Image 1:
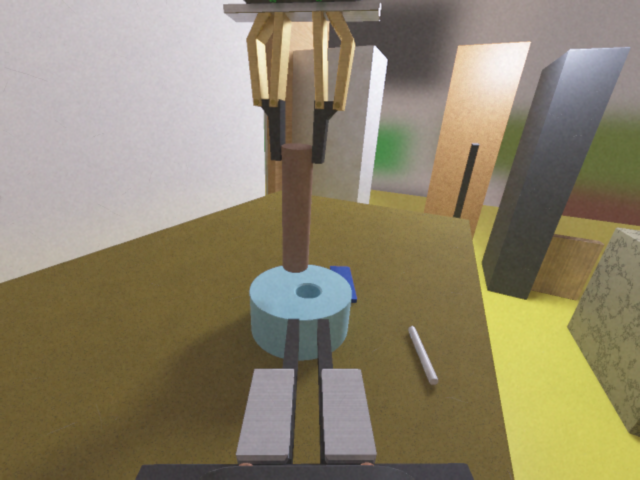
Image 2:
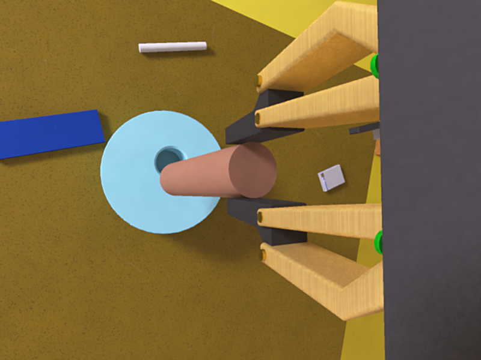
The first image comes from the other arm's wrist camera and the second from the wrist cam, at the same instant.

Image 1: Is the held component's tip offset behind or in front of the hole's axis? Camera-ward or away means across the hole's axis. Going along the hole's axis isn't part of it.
behind

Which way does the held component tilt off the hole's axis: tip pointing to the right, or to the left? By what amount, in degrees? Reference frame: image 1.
0 degrees

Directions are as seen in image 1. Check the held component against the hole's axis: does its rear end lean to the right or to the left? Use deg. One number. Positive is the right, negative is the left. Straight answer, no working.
0

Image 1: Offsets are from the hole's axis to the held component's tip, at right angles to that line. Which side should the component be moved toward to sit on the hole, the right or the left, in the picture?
right

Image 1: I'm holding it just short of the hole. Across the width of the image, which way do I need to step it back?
To the right.

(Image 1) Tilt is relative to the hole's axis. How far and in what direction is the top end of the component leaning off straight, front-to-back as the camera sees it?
7° toward the camera
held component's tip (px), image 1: (295, 265)
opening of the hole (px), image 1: (308, 290)
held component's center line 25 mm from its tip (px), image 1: (295, 246)
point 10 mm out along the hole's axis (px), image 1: (308, 283)
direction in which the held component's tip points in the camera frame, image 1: [-0.05, 0.87, 0.50]
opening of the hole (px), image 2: (171, 162)
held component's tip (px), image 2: (176, 179)
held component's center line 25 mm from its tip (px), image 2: (185, 178)
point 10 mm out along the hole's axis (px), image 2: (173, 162)
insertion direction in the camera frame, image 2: [-0.37, 0.00, 0.93]
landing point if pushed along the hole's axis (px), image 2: (170, 179)
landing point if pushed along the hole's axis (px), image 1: (294, 287)

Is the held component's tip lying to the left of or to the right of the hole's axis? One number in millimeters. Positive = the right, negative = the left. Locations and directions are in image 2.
-1
